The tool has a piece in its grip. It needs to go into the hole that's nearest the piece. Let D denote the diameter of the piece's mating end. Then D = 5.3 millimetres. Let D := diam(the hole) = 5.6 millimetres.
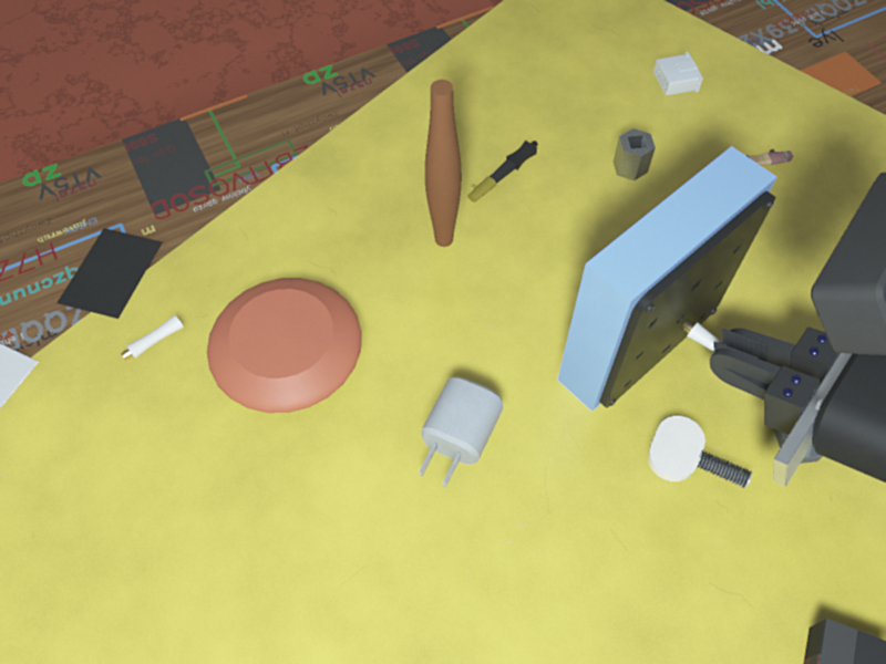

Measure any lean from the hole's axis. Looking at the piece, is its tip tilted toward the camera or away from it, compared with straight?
toward
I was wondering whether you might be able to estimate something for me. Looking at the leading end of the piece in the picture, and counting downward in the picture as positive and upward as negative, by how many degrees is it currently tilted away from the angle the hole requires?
+5.0°
